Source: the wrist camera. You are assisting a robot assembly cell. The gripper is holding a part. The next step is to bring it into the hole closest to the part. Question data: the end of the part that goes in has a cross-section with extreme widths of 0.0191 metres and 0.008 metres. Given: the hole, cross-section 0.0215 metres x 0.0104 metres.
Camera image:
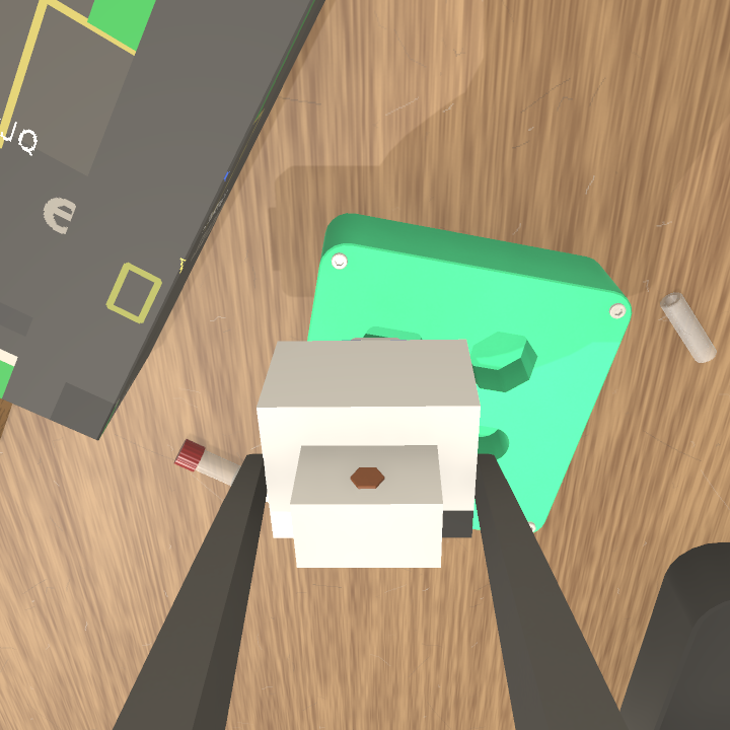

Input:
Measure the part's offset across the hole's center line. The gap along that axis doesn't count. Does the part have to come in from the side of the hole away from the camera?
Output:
No
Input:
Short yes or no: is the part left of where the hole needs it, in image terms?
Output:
Yes
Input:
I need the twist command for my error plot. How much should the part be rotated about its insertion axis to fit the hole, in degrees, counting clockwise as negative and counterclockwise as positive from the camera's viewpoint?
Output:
-12.2°
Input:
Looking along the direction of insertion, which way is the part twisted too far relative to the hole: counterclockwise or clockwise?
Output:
counterclockwise
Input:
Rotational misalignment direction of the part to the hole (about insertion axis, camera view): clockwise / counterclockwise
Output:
counterclockwise
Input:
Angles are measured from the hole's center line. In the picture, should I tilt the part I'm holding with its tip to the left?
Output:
Yes
